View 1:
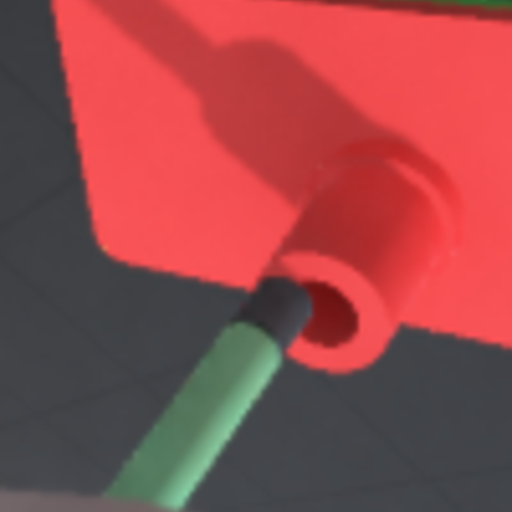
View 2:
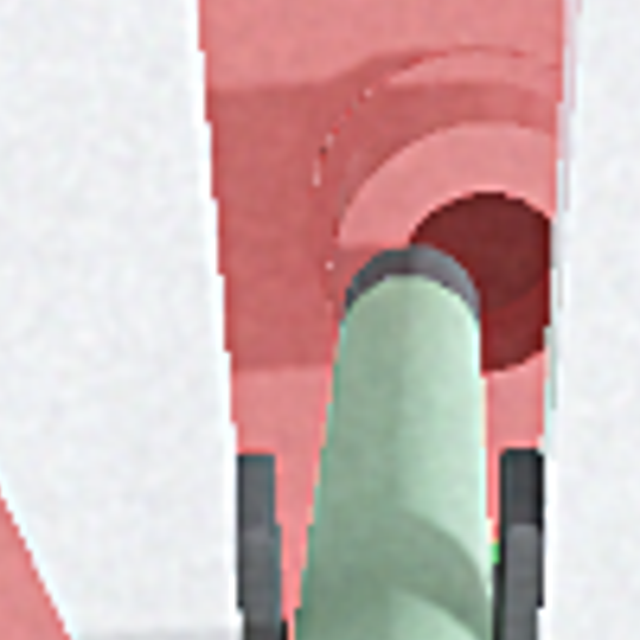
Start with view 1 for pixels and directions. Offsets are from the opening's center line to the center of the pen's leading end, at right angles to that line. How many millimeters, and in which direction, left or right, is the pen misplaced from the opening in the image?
5.8 mm, left
